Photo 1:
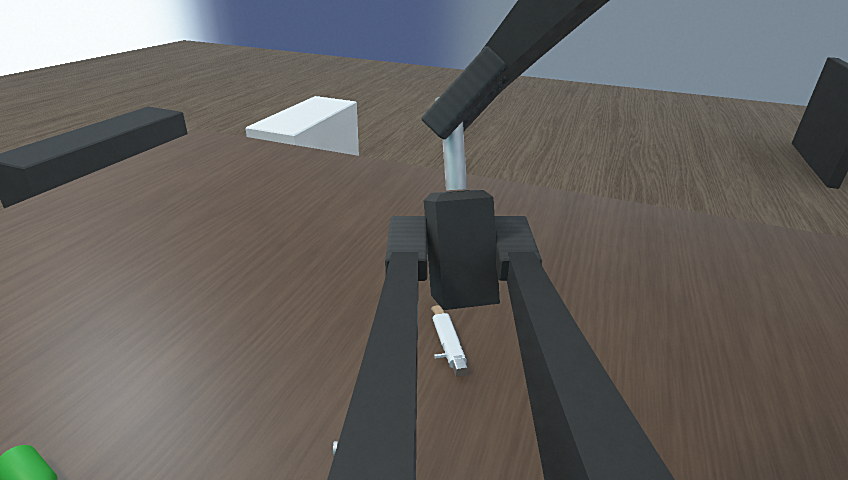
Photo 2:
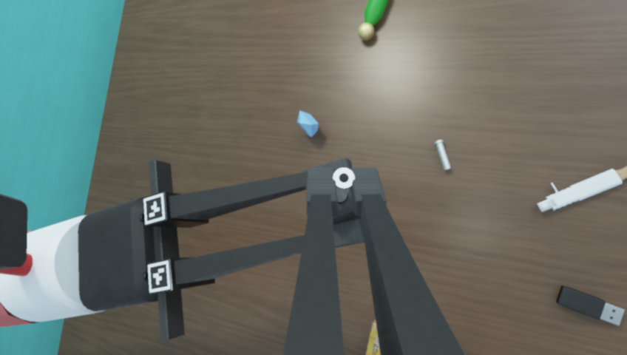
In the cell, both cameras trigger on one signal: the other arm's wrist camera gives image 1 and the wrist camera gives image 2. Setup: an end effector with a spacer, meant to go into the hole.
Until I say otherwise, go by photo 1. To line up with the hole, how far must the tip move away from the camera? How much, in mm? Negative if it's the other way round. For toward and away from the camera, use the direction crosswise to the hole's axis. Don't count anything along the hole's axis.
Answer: 0.0
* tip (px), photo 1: (456, 189)
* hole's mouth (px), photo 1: (456, 191)
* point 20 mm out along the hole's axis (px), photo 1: (451, 121)
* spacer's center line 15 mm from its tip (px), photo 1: (453, 137)
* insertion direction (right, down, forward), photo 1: [0.08, 0.99, 0.11]
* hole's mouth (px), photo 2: (339, 195)
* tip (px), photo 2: (340, 195)
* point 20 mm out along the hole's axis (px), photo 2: (342, 182)
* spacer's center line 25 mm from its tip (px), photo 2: (343, 178)
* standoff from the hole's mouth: 0.6 mm
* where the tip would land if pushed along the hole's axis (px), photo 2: (339, 195)
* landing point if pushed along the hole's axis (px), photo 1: (456, 191)
